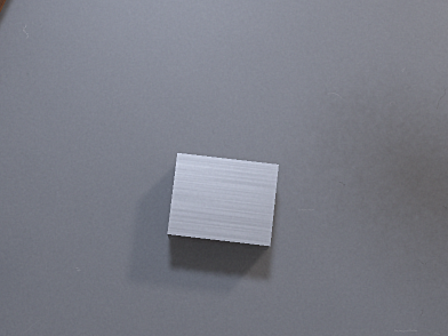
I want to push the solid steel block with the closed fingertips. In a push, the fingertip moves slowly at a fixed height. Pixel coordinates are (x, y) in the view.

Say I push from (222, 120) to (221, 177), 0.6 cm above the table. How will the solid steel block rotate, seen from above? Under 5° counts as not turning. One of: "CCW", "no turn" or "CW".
no turn
